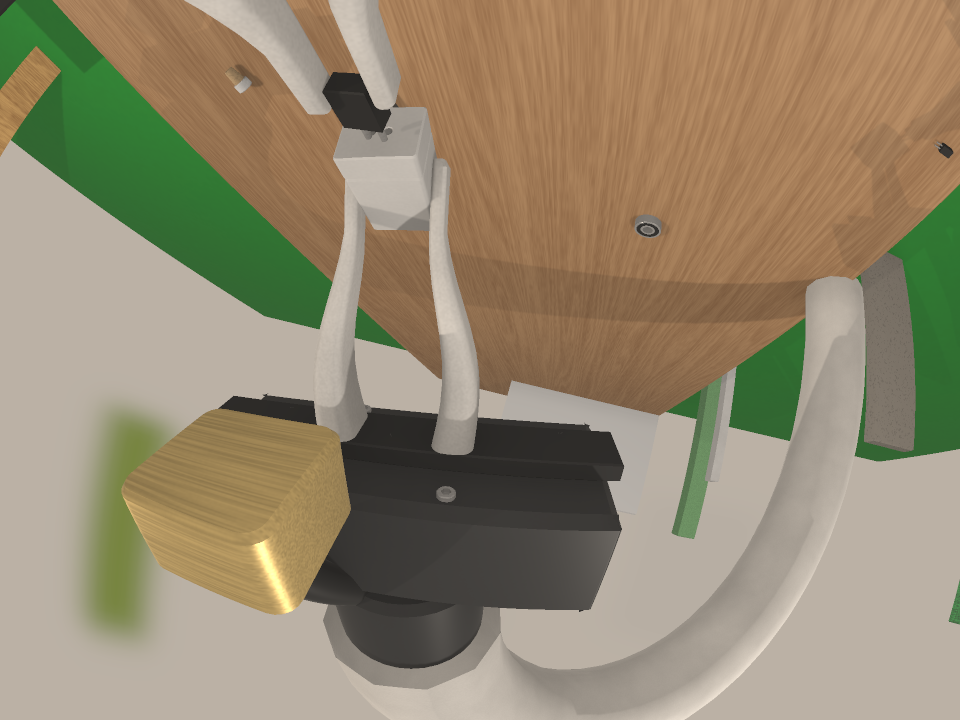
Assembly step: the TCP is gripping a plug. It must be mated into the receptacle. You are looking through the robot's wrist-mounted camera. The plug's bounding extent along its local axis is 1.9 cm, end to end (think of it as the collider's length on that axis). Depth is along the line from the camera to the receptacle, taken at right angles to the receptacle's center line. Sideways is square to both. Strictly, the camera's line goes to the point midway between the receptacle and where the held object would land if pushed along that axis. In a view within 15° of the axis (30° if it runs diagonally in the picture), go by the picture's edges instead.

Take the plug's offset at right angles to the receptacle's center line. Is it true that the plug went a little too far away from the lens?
No
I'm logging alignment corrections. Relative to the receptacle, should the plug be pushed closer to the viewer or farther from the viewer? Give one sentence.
It should be pushed farther from the viewer.
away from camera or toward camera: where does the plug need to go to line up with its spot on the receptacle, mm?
away from camera, 2.9 mm
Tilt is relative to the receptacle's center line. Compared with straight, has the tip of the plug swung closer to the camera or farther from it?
farther
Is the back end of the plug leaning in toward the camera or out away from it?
toward
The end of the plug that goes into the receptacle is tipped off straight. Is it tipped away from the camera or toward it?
away
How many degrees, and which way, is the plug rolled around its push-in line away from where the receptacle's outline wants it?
12° clockwise.
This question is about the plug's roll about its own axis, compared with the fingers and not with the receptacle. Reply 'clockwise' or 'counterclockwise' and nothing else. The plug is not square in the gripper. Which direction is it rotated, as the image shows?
clockwise
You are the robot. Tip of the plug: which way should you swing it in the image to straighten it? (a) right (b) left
b
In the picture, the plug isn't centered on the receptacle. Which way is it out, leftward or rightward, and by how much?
Leftward, 1.0 mm
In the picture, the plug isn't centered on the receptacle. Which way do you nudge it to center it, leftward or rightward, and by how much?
Rightward, 1.0 mm
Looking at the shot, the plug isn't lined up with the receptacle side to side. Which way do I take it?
Right
